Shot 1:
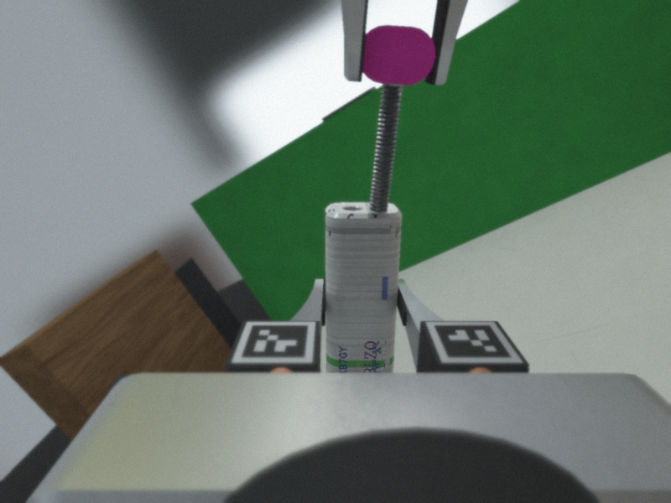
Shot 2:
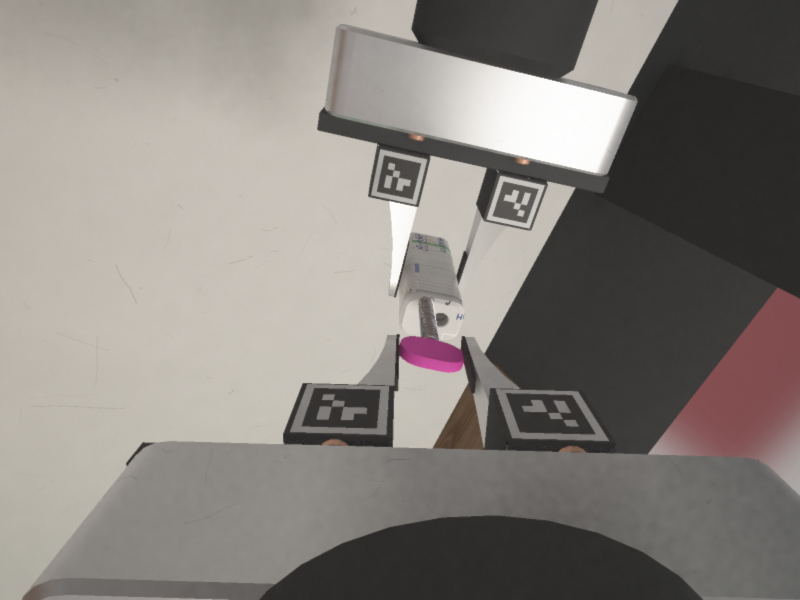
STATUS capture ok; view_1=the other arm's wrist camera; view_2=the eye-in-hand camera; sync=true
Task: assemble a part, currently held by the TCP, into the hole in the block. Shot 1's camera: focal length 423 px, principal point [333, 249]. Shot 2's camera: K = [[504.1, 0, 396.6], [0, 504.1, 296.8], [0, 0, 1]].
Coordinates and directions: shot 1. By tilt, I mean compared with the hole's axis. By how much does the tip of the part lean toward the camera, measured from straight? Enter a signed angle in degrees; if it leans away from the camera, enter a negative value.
-9°
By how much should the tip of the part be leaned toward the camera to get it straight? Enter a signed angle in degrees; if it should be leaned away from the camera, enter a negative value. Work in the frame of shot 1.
9°
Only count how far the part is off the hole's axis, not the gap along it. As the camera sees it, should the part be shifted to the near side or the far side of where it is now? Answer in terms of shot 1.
the far side
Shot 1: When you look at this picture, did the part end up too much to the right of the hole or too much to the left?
right
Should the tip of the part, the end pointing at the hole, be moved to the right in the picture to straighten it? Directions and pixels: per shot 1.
Yes
